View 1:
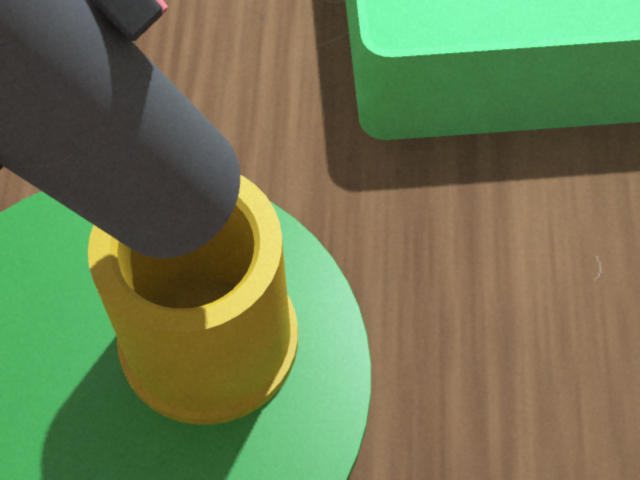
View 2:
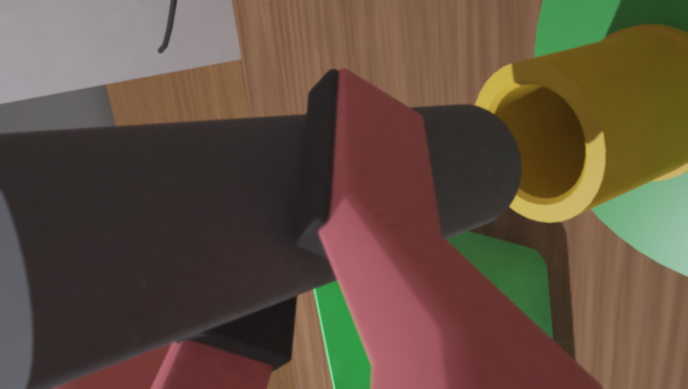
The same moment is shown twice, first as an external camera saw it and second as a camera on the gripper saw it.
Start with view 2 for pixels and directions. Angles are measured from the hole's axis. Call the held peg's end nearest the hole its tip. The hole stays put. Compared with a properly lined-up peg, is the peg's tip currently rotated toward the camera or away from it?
The tip is rotated 19.2° away from the camera.
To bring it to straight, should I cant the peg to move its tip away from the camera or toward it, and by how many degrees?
Tip toward the camera, 19.2°
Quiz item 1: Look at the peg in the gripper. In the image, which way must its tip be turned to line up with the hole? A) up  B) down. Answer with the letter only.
A
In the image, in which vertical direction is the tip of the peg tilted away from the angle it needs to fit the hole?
Down
